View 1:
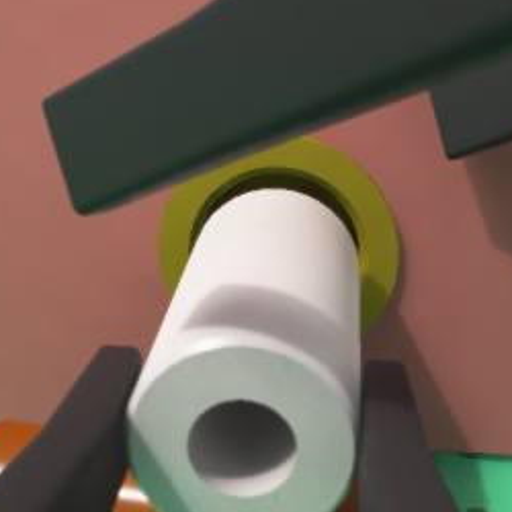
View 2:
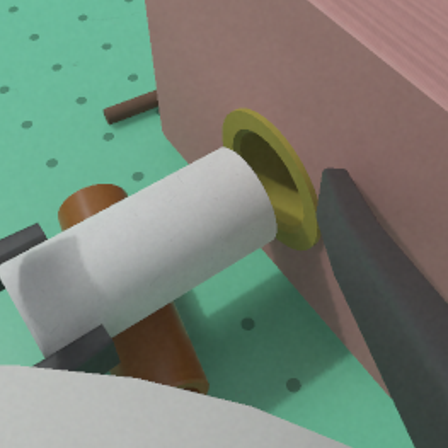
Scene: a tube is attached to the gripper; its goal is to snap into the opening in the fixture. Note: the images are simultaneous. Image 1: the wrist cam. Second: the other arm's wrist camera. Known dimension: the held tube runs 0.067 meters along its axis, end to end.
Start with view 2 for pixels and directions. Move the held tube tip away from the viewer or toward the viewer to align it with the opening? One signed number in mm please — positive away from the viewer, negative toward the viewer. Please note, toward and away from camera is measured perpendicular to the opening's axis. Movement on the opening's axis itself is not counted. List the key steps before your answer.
View 2: tip at [244, 195], opening at [266, 182]
View 1: tip at [276, 270], opening at [278, 255]
Let g be the gap along the axis, d the offset away from view 2's camera, and s the offset downward in view 2
s ≈ 0.1 mm
In view 2 it looks 7.2 mm out along the axis: 0.92 g + 0.39 d = 7.2
In view 1 it looks 2.6 mm out along the axis: 0.32 g + 0.87 d + 0.37 s = 2.6
Solving: g = 7.8 mm, d = 0.1 mm
Final answer: -0.1
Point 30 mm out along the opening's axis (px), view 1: [267, 315]
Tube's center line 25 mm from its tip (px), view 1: [266, 322]
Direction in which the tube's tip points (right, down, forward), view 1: [-0.01, -0.45, 0.90]
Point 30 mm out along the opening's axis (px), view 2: [177, 232]
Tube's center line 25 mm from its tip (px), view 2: [168, 238]
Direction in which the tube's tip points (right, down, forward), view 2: [0.82, -0.46, 0.33]
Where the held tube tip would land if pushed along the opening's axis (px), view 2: [266, 182]
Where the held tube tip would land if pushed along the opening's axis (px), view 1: [278, 256]
